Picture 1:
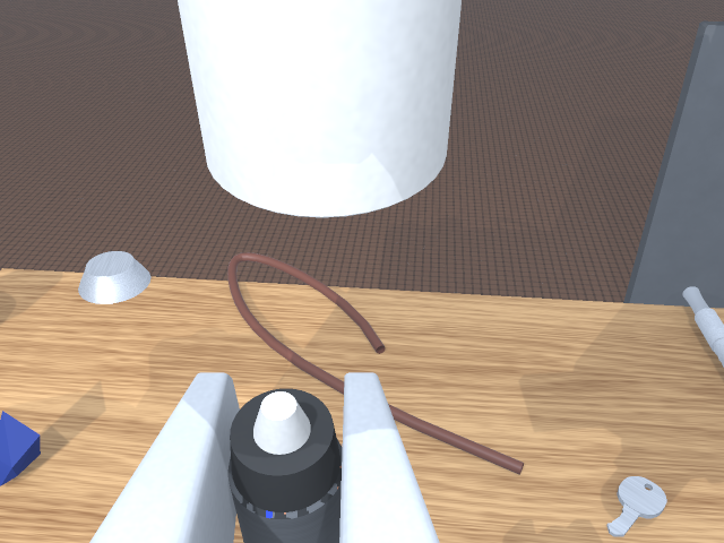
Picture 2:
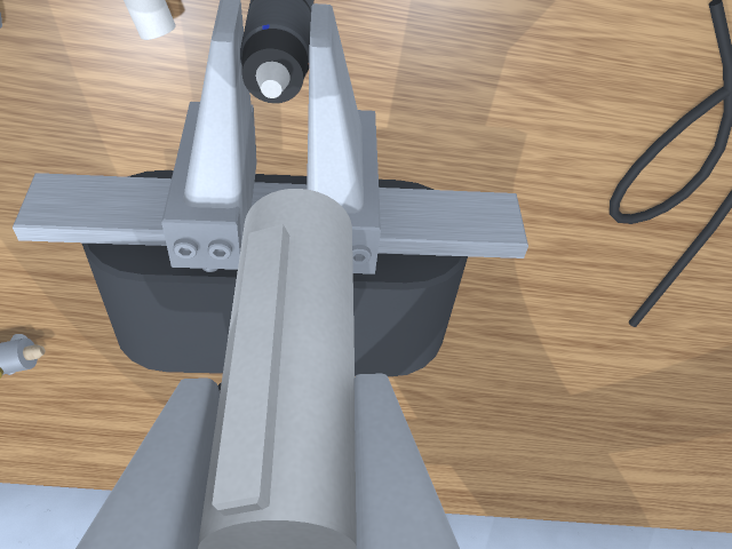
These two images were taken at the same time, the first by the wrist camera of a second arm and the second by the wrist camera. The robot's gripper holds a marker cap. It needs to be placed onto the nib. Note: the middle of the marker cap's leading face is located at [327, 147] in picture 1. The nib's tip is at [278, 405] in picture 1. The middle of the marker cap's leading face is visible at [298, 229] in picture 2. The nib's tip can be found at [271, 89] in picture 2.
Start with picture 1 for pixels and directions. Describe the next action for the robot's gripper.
Shift the marker cap 6.6 mm left and 4.8 mm farther from the camera. Then push it straight on.
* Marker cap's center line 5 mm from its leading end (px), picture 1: [324, 87]
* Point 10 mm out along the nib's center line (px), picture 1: [271, 349]
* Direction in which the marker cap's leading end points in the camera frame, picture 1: [0.00, 0.74, 0.67]
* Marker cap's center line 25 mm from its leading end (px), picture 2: [291, 345]
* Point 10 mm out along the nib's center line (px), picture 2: [267, 116]
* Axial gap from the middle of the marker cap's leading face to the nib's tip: 37.7 mm
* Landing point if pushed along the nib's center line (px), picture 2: [306, 107]
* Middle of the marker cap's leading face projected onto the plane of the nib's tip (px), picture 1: [338, 433]

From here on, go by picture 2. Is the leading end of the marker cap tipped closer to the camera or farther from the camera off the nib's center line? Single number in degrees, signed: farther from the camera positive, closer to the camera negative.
0
